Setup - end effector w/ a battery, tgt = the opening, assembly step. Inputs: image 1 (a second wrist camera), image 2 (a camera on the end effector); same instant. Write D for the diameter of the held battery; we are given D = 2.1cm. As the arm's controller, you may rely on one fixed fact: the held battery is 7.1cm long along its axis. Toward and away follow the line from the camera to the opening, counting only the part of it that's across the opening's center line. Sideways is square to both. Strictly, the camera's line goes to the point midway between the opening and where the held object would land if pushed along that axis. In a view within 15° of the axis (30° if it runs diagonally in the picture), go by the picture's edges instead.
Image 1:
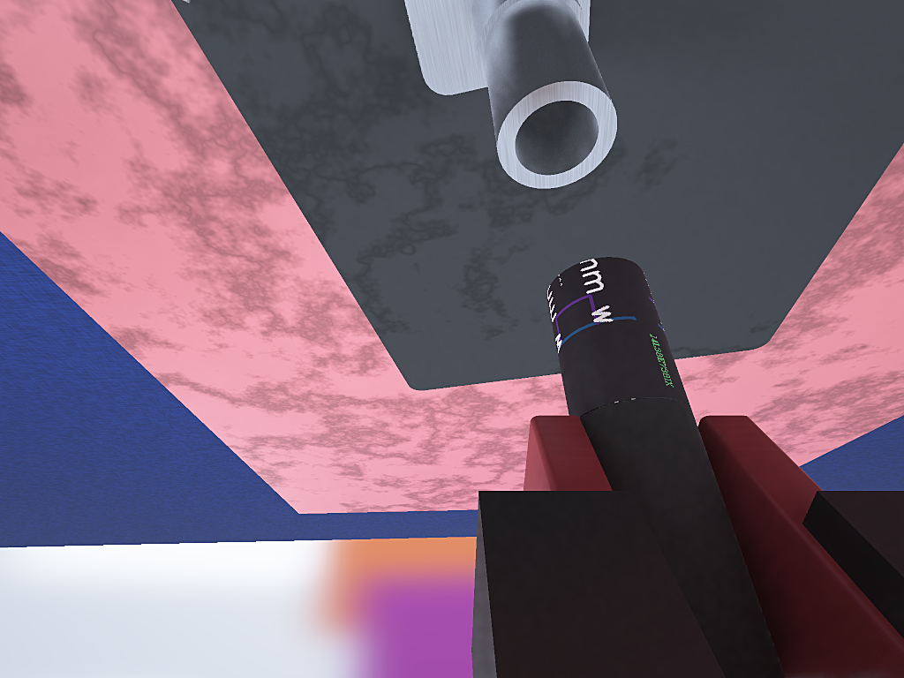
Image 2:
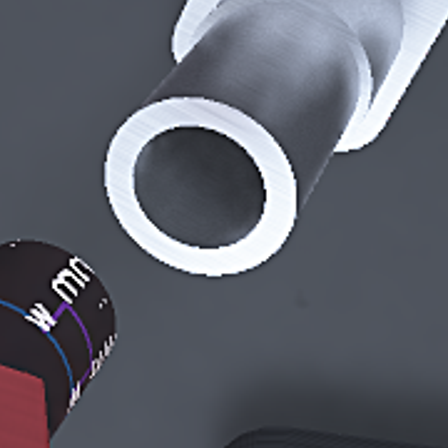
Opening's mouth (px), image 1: (556, 140)
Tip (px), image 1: (594, 288)
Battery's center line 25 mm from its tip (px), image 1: (621, 389)
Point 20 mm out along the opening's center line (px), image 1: (569, 190)
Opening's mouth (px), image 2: (197, 188)
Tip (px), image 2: (42, 308)
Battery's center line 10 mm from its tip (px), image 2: (12, 347)
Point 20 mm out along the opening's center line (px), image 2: (156, 246)
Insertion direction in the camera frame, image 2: [0.48, -0.41, 0.78]
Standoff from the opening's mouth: 44 mm
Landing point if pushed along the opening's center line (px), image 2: (151, 171)
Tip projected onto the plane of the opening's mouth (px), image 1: (561, 164)

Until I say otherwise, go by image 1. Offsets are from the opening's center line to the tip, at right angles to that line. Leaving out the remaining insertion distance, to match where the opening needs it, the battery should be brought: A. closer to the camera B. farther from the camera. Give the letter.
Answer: A

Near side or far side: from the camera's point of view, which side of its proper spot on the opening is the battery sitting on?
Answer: Far side
